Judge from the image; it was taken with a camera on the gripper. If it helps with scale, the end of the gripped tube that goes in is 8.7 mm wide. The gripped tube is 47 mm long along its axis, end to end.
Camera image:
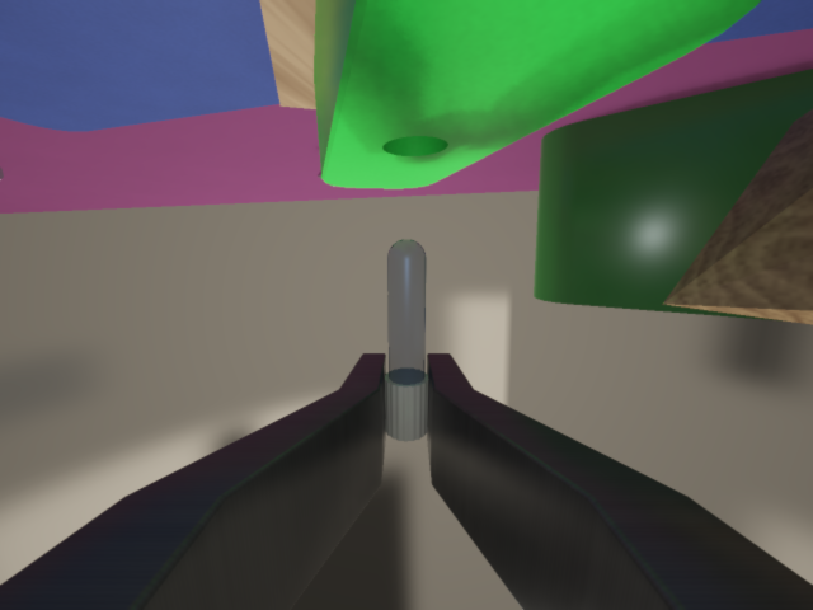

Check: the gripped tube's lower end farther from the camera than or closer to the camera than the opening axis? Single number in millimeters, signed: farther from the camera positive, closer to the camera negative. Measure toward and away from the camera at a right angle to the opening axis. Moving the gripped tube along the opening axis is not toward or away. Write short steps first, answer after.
Tip at [406, 239], opening at [415, 147]
Gap along the axis ≈ 15.2 mm
Pushed straight in, it lands at [404, 166]
Its miss has a component of 18.3 px farther from the camera
Scale that way ≈ 1.43 px/mm
Offset = 18.3 / 1.43 = 12.8 mm
Final answer: 12.8
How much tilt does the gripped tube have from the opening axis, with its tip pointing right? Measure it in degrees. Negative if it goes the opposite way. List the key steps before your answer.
Tip at [406, 239]
30 mm back along its center line: [406, 366]
If it were straight, that would be at [410, 366]
The difference has a component of 4.0 px left
At about 4.14 px/mm, that's 4.0 / 4.14 = 1.0 mm
Its rear end leans asin(1.0 / 30) = 2° that way, so its tip points right
Final answer: 2
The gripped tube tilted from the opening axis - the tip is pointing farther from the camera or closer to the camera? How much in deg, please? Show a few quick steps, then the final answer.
If it were straight, the gripped tube would be seen about 89° from end-on
It's seen about 90° from end-on
Its rear end leans 90 - 89 = 1° farther from the camera, so its tip points closer to the camera
Final answer: 1 deg closer
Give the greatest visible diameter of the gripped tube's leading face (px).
18
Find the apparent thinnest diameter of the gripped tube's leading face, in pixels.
0
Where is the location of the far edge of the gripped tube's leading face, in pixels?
[406, 239]
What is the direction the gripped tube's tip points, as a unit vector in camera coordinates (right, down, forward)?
[0.00, -0.98, -0.20]
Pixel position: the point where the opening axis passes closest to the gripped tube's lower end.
[417, 238]
